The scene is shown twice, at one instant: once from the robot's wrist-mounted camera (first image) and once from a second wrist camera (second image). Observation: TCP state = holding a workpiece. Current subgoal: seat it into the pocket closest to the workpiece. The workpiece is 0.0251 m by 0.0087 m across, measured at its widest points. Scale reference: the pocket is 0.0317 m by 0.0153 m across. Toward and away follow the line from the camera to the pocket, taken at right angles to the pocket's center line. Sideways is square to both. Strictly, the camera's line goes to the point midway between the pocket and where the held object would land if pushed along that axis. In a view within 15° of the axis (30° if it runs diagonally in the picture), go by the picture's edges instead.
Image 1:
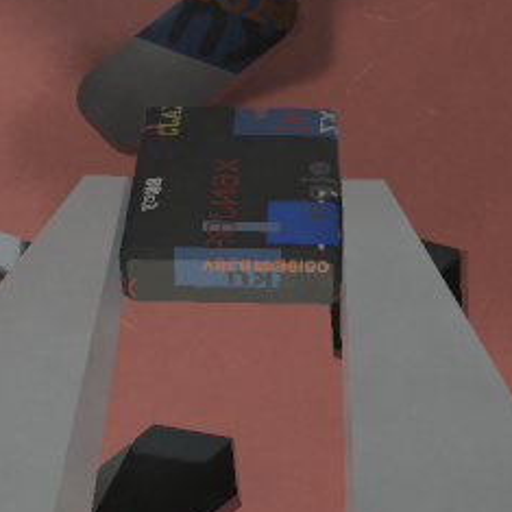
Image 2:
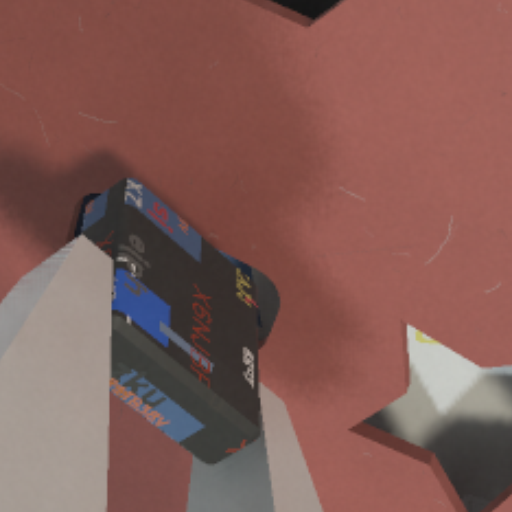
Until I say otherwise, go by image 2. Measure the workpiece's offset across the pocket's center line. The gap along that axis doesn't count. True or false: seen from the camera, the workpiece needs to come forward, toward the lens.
False

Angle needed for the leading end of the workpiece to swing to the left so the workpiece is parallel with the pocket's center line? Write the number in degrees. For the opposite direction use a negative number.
-21

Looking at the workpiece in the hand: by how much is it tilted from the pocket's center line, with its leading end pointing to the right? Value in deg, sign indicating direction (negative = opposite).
-21

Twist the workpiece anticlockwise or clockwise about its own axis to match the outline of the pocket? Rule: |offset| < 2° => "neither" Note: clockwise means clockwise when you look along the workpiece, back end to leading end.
Anticlockwise

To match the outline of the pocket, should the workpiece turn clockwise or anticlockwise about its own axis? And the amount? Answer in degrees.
33° anticlockwise
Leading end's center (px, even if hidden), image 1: (241, 128)
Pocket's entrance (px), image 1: (192, 57)
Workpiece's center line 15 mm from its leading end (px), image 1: (235, 210)
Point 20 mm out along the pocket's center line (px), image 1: (229, 127)
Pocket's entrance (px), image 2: (169, 273)
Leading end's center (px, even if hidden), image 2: (173, 245)
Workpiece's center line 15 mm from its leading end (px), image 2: (167, 328)
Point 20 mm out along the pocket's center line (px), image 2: (104, 363)
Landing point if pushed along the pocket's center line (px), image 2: (190, 222)
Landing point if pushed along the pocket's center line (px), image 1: (231, 108)
